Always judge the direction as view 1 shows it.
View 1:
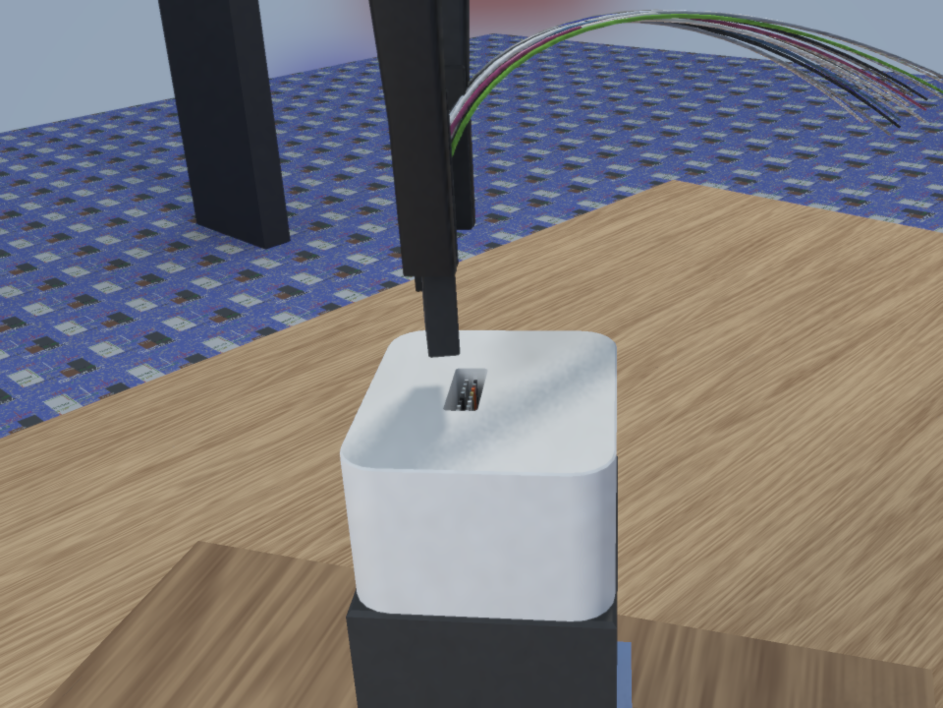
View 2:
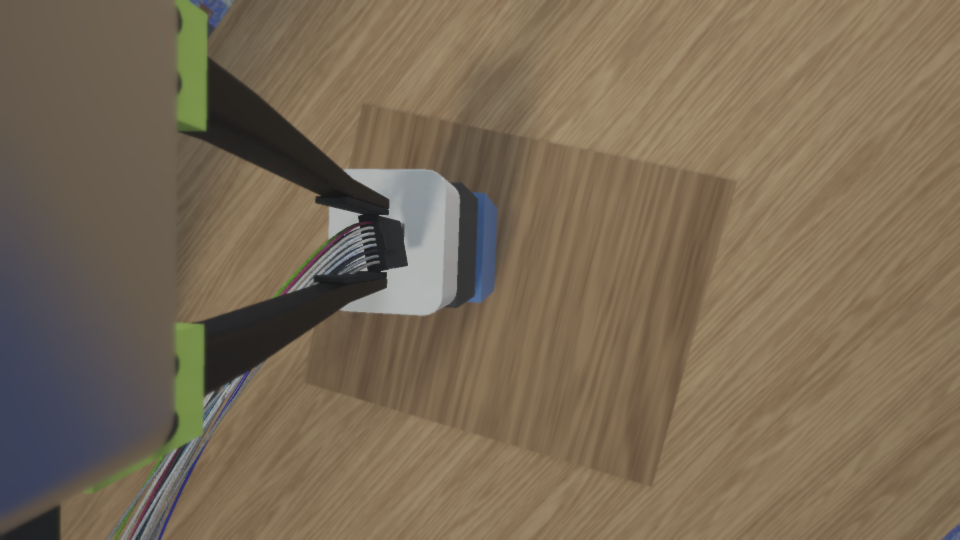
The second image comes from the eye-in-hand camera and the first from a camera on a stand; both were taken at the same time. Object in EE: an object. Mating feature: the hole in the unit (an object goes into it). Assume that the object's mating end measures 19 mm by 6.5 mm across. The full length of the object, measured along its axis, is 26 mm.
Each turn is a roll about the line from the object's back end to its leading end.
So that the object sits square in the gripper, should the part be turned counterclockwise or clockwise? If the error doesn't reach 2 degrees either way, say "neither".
clockwise
